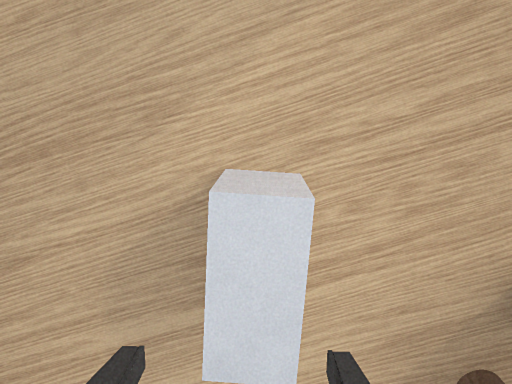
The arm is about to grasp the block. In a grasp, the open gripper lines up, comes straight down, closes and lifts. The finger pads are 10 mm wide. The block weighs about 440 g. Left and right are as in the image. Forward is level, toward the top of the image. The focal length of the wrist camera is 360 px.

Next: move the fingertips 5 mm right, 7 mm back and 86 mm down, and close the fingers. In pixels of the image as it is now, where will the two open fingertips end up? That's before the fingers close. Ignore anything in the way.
[200, 274] and [311, 276]

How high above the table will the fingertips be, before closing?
56 mm

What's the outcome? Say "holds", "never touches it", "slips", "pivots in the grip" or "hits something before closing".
holds
